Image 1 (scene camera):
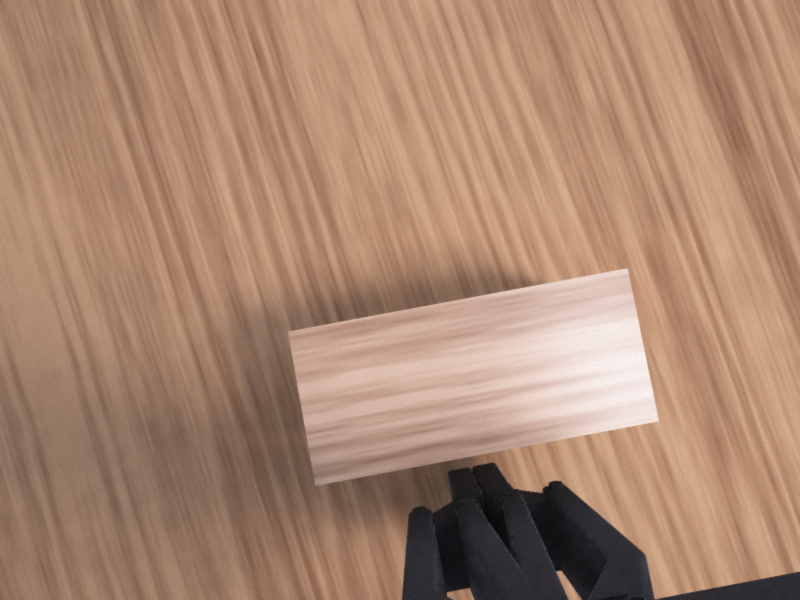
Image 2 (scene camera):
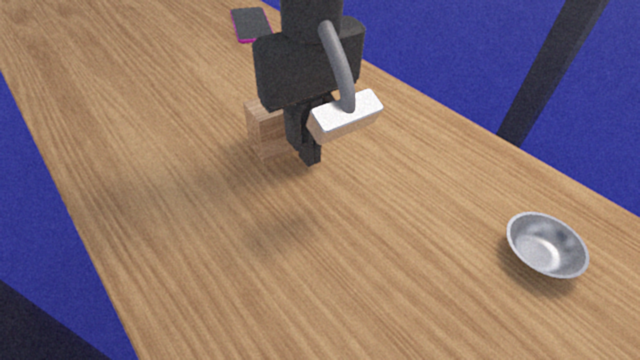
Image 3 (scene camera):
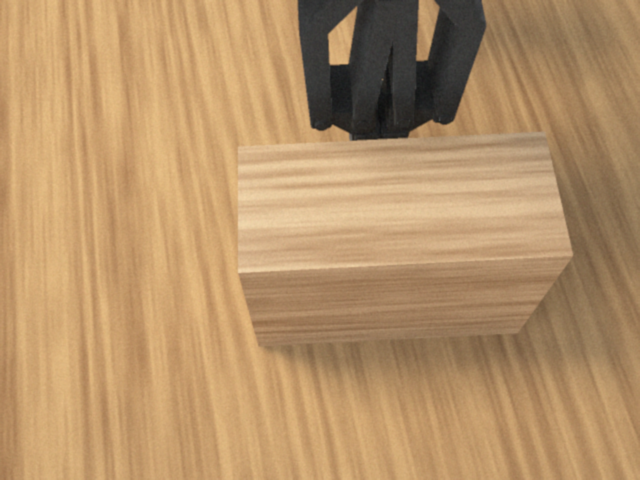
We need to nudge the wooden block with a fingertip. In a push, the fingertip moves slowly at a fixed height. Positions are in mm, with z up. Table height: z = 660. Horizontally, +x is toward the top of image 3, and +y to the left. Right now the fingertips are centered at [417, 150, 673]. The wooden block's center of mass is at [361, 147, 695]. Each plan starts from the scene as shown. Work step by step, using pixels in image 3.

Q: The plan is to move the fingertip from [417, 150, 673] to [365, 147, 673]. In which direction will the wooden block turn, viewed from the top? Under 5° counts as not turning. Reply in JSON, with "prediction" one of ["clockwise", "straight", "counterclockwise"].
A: Center of mass: [390, 247]
Path: [374, 150] to [385, 263]
The line of the push goes through the center of mass.
That leaves almost no lever to turn it.
Answer: {"prediction": "straight"}

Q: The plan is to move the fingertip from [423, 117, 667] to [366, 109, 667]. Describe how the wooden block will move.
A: Center of mass: [390, 247]
Path: [448, 145] to [480, 268]
Looking along the push, its line passes 38 mm left of the center of mass.
Pushing on the left turns it clockwise.
Answer: It slides, and turns clockwise by about 30° (seen from above).

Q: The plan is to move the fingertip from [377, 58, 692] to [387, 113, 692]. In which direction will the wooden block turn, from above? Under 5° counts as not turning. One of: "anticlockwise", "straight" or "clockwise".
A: Center of mass: [390, 247]
Path: [629, 212] to [477, 189]
Looking along the push, its line passes 32 mm right of the center of mass.
Pushing on the right turns it counterclockwise.
Answer: anticlockwise

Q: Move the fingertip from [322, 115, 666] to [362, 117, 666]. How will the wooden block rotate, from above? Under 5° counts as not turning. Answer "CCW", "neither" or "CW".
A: Center of mass: [390, 247]
Path: [476, 380] to [461, 278]
Looking along the push, its line passes 30 mm right of the center of mass.
Pushing on the right turns it counterclockwise.
Answer: CCW
